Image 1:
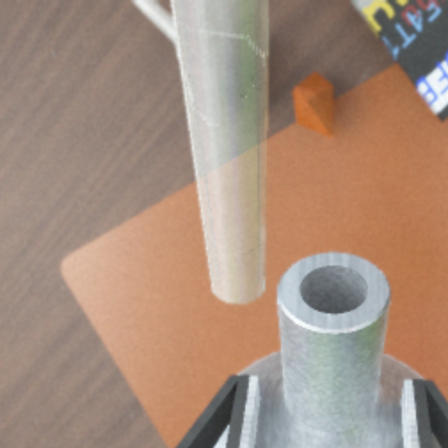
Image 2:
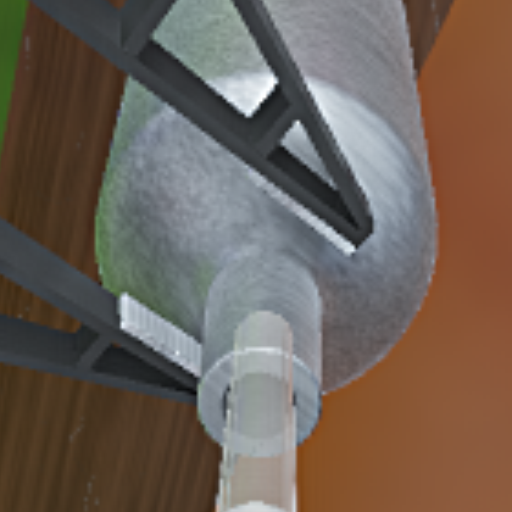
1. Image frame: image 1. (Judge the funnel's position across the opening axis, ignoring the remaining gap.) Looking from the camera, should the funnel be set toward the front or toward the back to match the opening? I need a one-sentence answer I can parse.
It should be set toward the back.
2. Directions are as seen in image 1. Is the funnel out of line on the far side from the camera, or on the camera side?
On the camera side, 8.1 mm.
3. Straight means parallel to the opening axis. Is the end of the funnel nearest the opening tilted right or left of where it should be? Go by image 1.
left
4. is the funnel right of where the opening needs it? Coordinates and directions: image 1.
no
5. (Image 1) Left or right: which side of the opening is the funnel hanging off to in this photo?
left
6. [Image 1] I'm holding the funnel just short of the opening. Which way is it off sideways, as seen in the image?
Left.
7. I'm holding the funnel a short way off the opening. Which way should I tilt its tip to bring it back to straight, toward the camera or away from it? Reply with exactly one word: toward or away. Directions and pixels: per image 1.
away
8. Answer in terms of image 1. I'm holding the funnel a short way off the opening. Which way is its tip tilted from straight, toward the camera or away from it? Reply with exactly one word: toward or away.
toward
